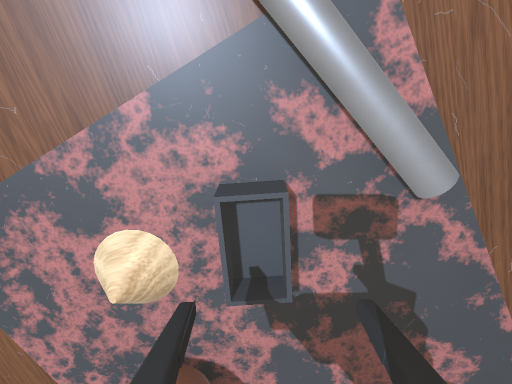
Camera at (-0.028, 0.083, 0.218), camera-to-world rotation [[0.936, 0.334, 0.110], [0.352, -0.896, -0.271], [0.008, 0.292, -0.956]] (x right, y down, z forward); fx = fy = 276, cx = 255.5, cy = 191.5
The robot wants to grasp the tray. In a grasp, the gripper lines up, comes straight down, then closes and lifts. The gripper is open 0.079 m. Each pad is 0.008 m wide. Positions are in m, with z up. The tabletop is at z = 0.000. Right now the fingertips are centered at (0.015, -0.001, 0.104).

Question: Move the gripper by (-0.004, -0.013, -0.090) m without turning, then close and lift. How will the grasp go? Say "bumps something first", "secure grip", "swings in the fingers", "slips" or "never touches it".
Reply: secure grip

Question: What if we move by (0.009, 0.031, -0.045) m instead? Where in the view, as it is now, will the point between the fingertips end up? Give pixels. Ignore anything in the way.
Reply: (302, 221)

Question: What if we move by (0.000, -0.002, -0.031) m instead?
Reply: (270, 272)

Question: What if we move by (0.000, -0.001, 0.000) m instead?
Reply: (275, 307)

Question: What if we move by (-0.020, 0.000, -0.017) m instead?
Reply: (239, 273)
